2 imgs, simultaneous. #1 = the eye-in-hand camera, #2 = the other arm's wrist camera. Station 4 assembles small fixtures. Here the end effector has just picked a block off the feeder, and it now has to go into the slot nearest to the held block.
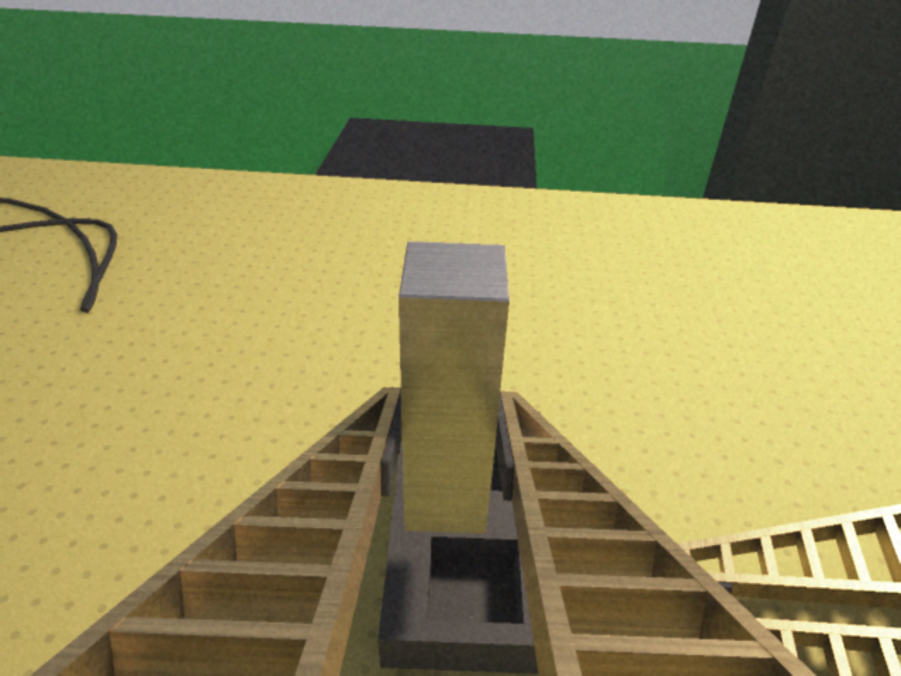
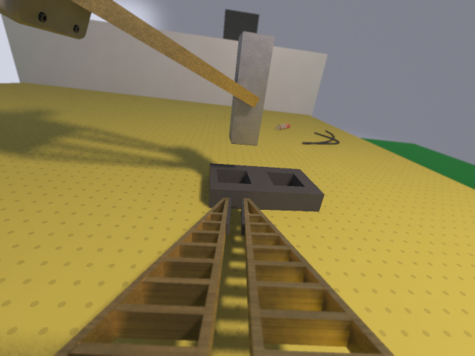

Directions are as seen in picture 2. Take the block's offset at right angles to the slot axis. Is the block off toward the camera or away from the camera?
away from the camera
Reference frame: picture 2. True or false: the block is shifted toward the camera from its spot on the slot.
False
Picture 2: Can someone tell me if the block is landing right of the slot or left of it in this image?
It's landing right of it.
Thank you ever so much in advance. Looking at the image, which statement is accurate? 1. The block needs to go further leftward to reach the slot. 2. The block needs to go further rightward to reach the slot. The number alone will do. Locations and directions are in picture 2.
1
